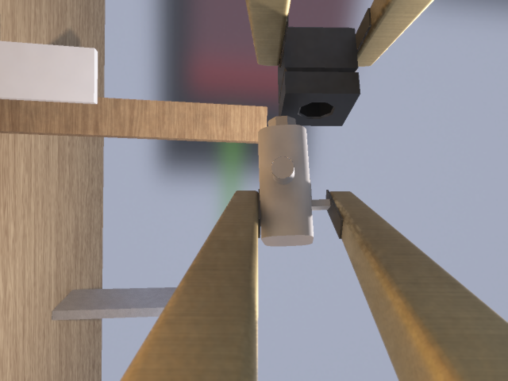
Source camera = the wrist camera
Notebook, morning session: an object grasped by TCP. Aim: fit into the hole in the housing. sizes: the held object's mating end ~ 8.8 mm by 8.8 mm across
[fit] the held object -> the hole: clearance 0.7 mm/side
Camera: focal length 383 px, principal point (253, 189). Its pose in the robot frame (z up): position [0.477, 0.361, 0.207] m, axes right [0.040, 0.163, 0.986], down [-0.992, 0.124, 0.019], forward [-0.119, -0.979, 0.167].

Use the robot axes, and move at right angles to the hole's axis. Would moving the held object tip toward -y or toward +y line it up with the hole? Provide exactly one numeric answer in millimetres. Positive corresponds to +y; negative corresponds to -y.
+3.5
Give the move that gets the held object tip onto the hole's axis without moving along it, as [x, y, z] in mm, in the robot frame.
[1.2, 3.5, 10.4]
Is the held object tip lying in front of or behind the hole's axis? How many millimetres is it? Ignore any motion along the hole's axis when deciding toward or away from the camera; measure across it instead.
Behind, 0.4 mm
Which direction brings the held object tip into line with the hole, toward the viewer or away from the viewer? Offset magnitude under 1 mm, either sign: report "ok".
ok
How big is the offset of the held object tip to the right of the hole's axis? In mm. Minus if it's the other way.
-11.0
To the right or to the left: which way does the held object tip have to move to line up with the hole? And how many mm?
Right, 11.0 mm
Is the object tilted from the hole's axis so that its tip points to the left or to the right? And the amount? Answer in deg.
Left, 1°
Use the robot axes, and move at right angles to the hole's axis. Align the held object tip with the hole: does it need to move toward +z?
Yes
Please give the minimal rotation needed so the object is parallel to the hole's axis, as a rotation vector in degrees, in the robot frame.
[0, -1, 1]
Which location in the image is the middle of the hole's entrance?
(316, 111)
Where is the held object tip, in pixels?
(282, 122)
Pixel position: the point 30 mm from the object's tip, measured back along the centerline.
(286, 212)
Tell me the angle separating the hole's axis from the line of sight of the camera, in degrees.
63°
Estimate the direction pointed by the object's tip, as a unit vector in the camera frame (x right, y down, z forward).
[-0.02, -0.96, 0.28]
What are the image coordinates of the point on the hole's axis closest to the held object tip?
(316, 119)
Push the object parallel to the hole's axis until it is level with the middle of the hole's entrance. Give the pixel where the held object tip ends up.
(281, 113)
